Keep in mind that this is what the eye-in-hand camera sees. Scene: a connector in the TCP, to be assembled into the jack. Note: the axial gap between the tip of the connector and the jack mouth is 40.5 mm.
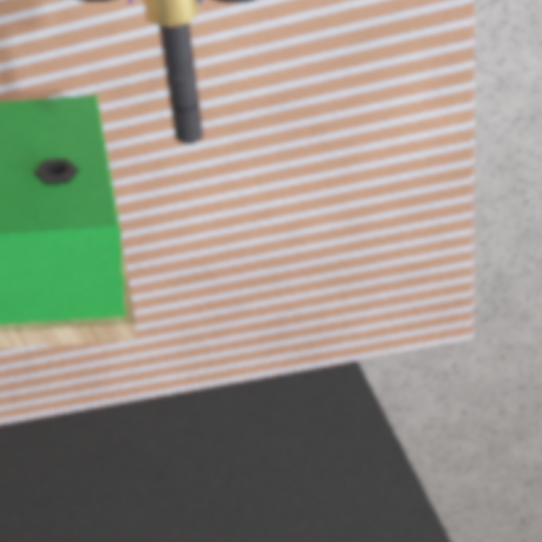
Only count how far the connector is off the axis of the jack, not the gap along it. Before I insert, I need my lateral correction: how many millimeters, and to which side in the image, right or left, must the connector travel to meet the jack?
34.4 mm, left
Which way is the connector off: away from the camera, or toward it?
toward
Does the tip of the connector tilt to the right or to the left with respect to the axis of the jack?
right
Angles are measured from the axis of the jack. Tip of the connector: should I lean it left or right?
Left.
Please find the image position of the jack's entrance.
(56, 168)
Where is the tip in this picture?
(189, 139)
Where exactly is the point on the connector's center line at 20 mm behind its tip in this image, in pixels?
(178, 58)
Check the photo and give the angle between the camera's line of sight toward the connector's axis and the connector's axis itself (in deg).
56
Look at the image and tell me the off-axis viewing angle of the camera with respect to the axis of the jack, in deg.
56
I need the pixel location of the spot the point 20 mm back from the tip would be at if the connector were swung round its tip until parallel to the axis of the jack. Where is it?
(190, 56)
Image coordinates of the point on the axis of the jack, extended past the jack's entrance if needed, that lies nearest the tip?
(45, 52)
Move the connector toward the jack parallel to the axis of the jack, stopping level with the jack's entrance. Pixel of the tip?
(188, 281)
